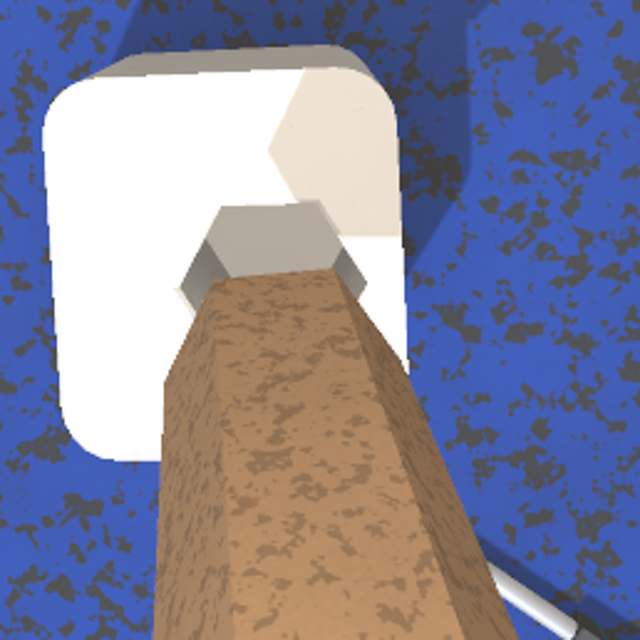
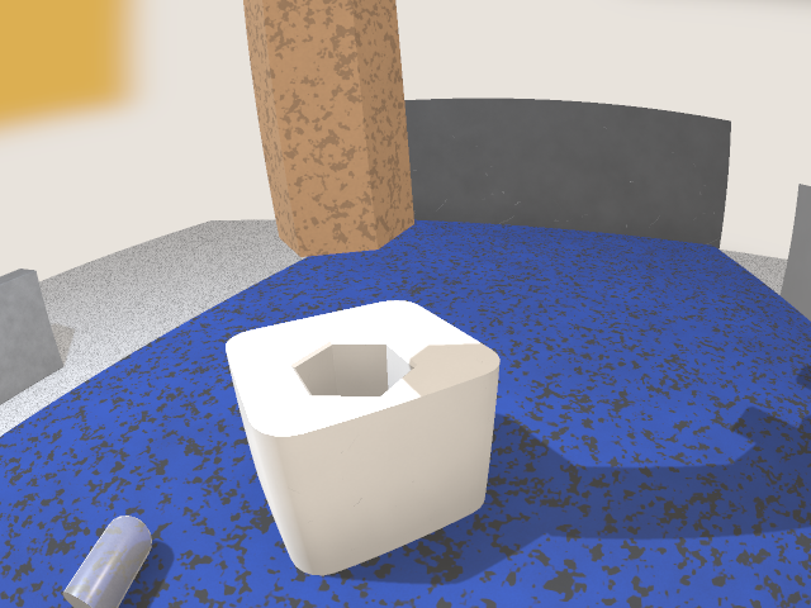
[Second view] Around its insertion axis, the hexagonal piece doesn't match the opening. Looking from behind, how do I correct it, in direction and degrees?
Clockwise by 2.2°
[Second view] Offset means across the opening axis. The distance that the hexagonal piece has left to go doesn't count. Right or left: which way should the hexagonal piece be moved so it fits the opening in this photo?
left
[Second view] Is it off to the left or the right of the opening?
right
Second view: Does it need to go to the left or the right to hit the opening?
left
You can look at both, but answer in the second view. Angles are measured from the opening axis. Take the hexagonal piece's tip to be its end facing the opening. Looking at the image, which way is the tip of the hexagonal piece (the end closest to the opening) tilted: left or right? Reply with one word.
right
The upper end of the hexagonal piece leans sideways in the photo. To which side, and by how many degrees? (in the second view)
Left, 4.5°
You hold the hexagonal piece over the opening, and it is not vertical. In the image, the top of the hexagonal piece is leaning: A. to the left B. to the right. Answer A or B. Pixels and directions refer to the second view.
A
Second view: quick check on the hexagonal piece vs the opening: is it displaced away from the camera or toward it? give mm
toward the camera, 2.3 mm
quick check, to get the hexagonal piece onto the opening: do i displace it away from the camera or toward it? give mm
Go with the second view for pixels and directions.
away from the camera, 2.3 mm
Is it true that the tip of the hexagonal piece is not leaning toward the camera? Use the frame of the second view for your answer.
Yes
